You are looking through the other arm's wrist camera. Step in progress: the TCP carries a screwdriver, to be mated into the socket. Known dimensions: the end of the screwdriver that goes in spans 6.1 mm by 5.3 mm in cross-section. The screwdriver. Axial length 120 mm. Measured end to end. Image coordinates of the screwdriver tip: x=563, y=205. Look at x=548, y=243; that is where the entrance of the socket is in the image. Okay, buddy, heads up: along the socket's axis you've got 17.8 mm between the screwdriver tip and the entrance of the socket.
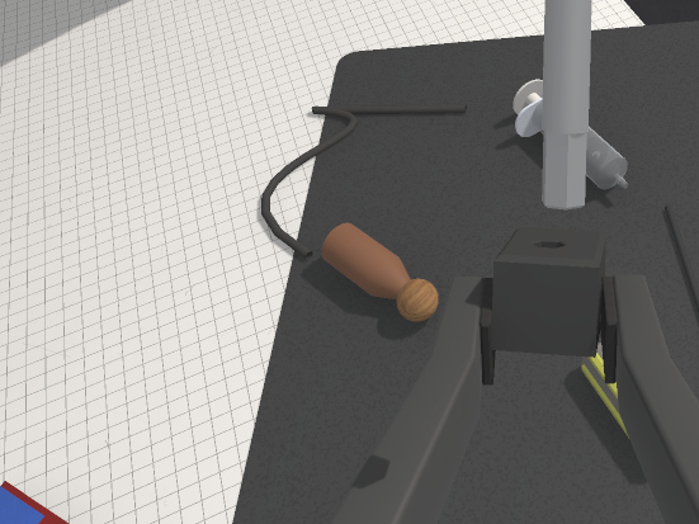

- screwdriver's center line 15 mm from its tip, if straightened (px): x=567, y=92
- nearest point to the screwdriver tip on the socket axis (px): x=552, y=152
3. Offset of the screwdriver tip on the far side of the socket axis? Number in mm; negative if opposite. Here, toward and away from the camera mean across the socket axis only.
-54.3
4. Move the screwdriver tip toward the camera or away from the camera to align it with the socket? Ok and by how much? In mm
54.3 mm away
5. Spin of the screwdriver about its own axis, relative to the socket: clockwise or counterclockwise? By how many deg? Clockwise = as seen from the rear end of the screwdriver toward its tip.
16 degrees clockwise
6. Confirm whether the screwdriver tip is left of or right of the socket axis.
right
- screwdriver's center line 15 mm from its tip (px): x=566, y=92
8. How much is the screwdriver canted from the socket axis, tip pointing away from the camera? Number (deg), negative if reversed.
2
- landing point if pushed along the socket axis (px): x=558, y=338
